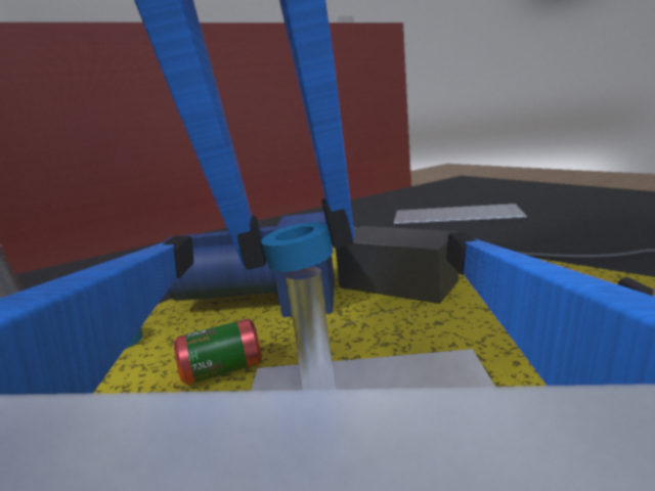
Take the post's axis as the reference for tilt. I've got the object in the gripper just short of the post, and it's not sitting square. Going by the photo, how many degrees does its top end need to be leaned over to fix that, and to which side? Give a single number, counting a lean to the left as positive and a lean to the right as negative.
-6°
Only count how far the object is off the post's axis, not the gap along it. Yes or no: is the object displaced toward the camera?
No
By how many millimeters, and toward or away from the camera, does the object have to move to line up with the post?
3.3 mm toward the camera.
